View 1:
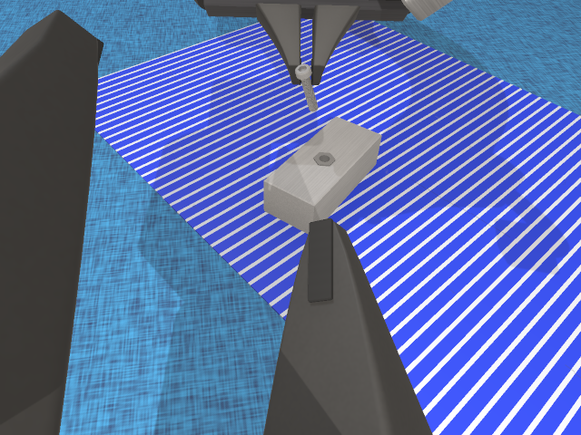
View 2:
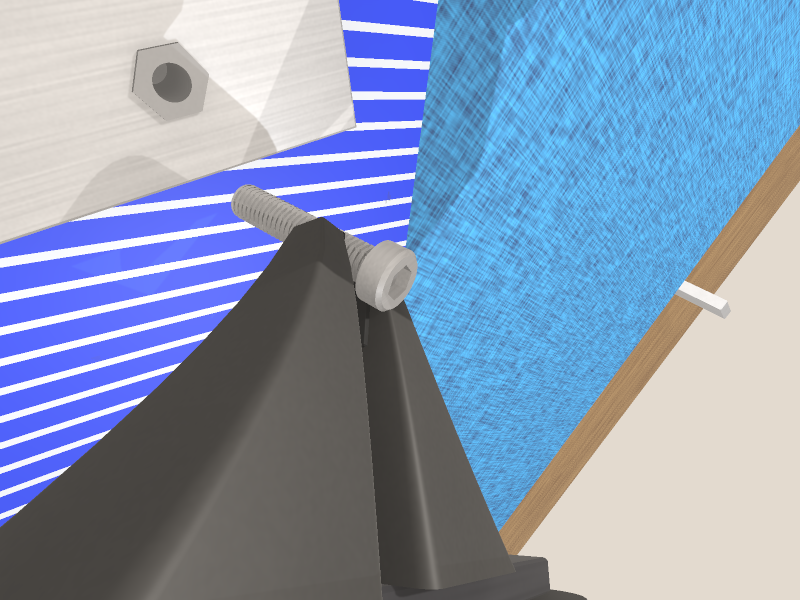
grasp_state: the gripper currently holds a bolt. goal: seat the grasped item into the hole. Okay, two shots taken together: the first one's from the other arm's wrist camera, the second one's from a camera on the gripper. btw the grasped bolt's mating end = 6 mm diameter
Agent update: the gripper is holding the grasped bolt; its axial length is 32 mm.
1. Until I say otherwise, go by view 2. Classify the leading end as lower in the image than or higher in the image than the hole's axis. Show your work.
Leading end at (245, 200), hole at (172, 83)
Gap along the axis ≈ 33.7 mm
Pushed straight in, it lands at (187, 144)
Its miss has a component of 63.8 px toward the bottom of the picture
Scale that way ≈ 5.24 px/mm
Offset = 63.8 / 5.24 = 12.2 mm
Final answer: Lower
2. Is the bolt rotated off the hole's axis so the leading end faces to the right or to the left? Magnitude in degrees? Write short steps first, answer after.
Leading end at (245, 200)
30 mm back along its center line: (388, 276)
If it were straight, that would be at (334, 287)
The difference has a component of 63.2 px to the right
At about 6.99 px/mm, that's 63.2 / 6.99 = 9.0 mm
Its back end leans asin(9.0 / 30) = 17° that way, so its leading end points to the left
Final answer: Left, 17°
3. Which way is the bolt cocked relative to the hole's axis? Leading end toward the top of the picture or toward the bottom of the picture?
Up
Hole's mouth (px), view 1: (324, 158)
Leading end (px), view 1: (313, 108)
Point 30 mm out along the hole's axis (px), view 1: (328, 121)
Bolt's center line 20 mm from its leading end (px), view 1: (306, 84)
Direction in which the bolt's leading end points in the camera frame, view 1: [0.24, 0.55, 0.80]
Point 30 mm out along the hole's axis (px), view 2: (223, 119)
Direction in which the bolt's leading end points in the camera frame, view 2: [-0.80, -0.44, 0.42]
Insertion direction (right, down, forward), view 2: [-0.58, -0.49, 0.65]
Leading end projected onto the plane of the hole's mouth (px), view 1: (310, 150)
